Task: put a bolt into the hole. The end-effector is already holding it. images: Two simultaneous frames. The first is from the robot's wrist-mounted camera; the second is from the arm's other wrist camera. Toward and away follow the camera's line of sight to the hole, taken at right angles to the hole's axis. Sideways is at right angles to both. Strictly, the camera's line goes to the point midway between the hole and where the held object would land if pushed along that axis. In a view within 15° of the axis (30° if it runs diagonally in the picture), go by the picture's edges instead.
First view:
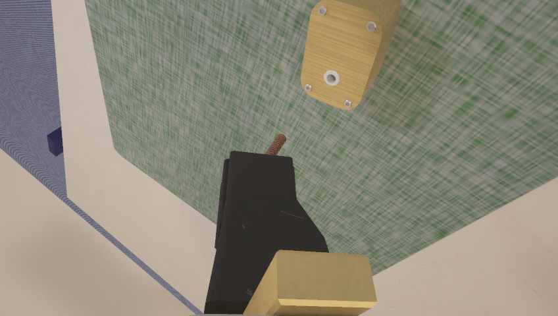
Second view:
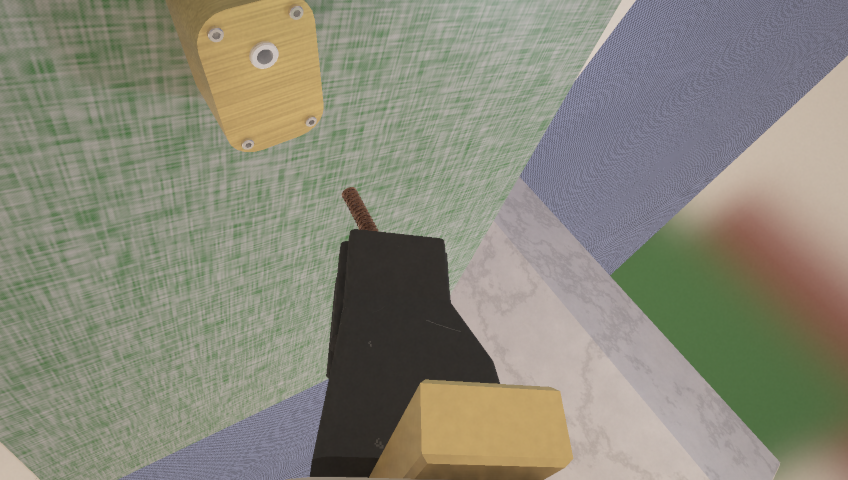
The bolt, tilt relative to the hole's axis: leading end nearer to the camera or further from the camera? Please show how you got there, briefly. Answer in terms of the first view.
If it were straight, the bolt would be seen about 49° from end-on
It's seen about 46° from end-on
Its rear end leans 49 - 46 = 3° nearer to the camera, so its leading end points further from the camera
=> further
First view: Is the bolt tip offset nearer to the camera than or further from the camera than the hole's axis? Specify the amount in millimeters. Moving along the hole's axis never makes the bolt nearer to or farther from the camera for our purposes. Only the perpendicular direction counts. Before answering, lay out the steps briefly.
The first view: leading end at [282, 137], hole at [331, 78]
The second view: leading end at [348, 191], hole at [265, 56]
Let g be the gap along the axis, d the offset away from the first view's camera, and s the offset to the right in the first view
s ≈ 0.0 mm
In the first view it looks 28.4 mm out along the axis: 0.6 g + 0.8 d = 28.4
In the second view it looks 34.9 mm out along the axis: 0.64 g - 0.57 d - 0.52 s = 34.9
Solving: g = 51.6 mm, d = -3.2 mm
=> nearer, 3.2 mm
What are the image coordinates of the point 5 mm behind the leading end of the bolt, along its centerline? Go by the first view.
[276, 145]
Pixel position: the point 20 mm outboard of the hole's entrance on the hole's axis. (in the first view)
[313, 99]
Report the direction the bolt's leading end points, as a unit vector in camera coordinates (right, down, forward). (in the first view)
[0.42, -0.63, 0.65]
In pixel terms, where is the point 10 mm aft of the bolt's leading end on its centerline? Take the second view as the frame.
[365, 223]
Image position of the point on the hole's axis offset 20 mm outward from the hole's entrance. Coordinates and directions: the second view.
[295, 100]
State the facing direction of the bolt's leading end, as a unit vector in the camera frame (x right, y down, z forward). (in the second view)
[-0.46, -0.78, 0.43]
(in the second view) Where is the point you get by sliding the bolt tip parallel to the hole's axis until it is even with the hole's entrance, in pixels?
[262, 66]
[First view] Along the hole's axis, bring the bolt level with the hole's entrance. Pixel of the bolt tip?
[334, 74]
